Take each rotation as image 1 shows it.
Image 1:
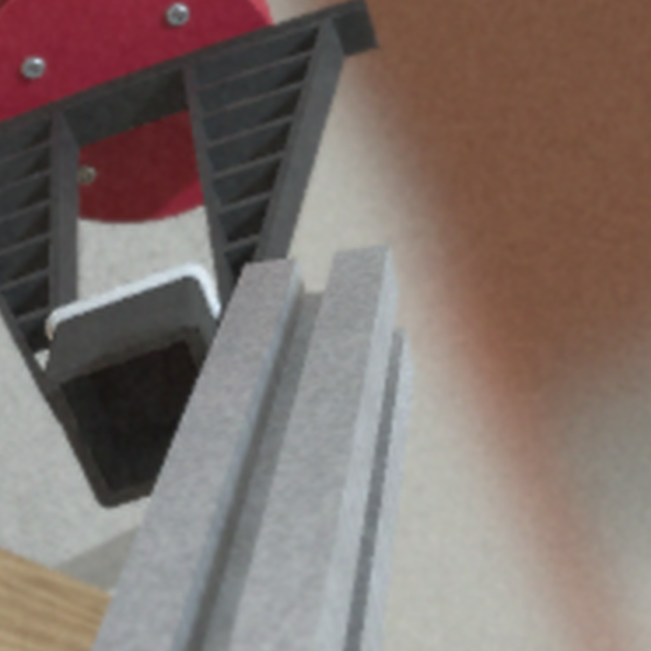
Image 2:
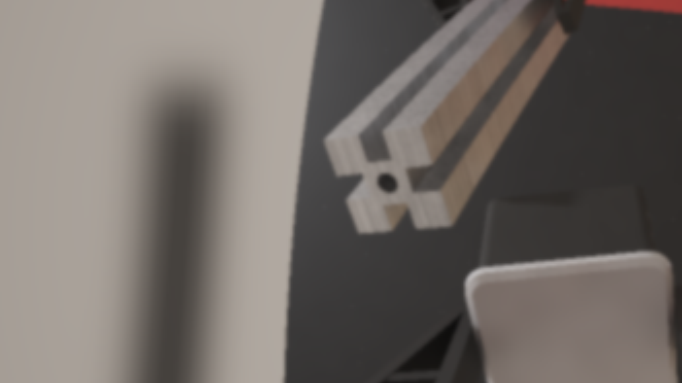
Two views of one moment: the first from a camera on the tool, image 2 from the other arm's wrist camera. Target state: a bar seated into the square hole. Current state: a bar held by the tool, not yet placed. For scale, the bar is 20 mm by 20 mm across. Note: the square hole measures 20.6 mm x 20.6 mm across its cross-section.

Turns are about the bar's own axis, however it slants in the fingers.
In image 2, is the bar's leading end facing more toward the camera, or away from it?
toward
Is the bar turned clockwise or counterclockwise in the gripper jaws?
counterclockwise
